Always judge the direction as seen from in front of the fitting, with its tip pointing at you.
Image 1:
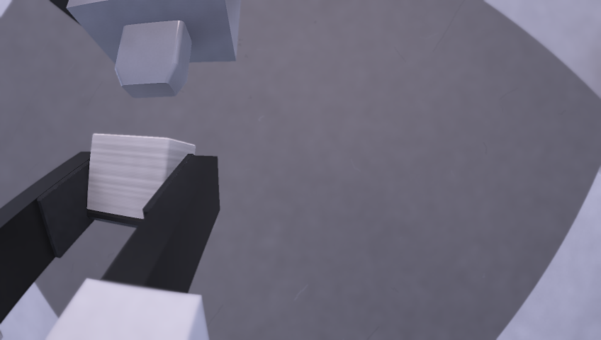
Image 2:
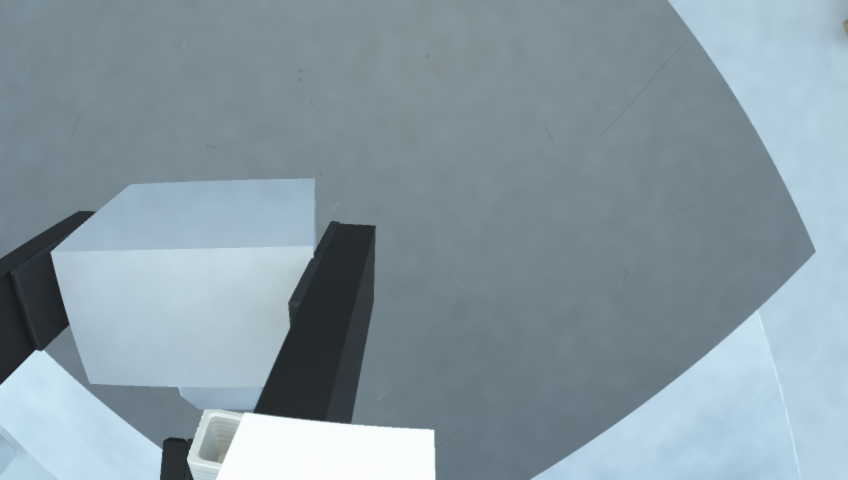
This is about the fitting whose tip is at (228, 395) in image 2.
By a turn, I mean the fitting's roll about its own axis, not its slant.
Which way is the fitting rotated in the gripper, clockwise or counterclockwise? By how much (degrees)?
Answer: Clockwise, 12 deg
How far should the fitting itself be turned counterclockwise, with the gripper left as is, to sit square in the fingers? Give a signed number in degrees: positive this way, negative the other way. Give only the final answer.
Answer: 12
